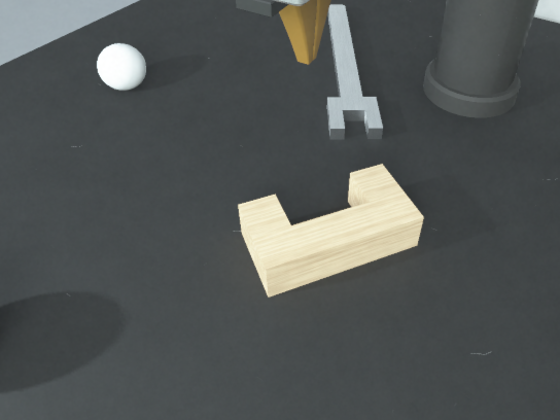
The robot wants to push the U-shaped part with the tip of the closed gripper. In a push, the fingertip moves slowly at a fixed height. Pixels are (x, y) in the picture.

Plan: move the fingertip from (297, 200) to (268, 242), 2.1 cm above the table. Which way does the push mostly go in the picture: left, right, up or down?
down

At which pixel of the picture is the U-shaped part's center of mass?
(332, 230)

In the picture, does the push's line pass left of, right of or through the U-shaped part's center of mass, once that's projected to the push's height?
Left of it

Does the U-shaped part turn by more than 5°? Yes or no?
Yes
